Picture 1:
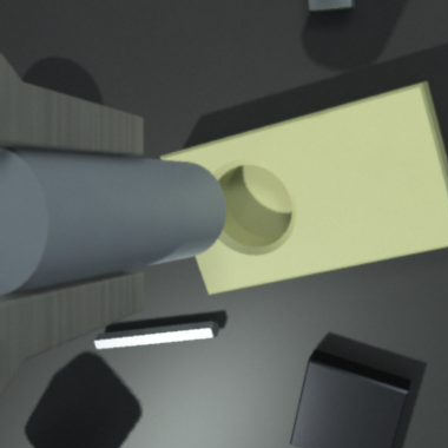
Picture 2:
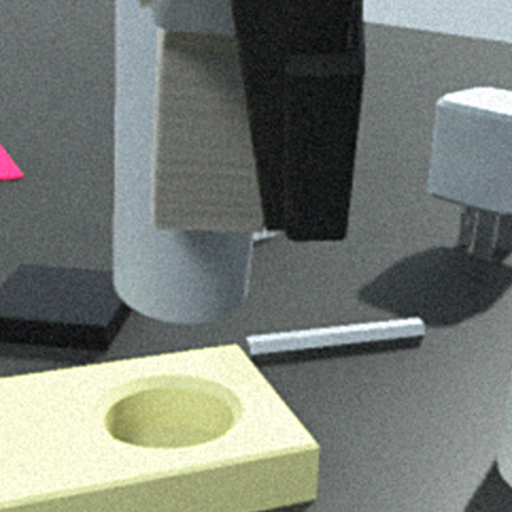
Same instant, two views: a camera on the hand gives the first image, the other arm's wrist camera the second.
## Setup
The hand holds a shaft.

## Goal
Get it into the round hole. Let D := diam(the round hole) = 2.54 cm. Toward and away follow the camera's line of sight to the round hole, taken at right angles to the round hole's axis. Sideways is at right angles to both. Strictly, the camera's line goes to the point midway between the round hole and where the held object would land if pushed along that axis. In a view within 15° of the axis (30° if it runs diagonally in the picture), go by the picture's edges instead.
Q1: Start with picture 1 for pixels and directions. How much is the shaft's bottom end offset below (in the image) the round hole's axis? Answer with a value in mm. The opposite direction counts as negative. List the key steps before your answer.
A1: Leading end at (183, 209), round hole at (248, 208)
Gap along the axis ≈ 29.6 mm
Pushed straight in, it lands at (237, 182)
Its miss has a component of 28.0 px toward the top of the picture
Scale that way ≈ 3.42 px/mm
Offset = 28.0 / 3.42 = 8.2 mm
Answer: -8.2

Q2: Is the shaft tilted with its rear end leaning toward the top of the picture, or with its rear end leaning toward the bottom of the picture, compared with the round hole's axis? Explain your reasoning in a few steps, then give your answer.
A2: Leading end at (183, 209)
30 mm back along its center line: (86, 215)
If it were straight, that would be at (98, 251)
The difference has a component of 38.0 px toward the top of the picture
At about 5.4 px/mm, that's 38.0 / 5.4 = 7.0 mm
Its rear end leans asin(7.0 / 30) = 13° that way, so its leading end points toward the bottom of the picture
Answer: Up
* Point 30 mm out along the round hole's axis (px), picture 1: (197, 241)
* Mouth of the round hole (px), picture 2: (168, 409)
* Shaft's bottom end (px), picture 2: (181, 282)
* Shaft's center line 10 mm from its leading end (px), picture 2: (184, 232)
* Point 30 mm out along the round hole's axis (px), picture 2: (163, 263)
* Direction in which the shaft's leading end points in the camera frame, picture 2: [-0.14, 0.70, 0.70]
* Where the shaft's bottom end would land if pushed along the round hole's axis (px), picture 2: (185, 428)

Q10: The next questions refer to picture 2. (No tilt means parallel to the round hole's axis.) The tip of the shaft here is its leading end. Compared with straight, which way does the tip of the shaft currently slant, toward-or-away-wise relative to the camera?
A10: Away from the camera

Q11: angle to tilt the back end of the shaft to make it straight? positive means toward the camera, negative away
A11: -13°
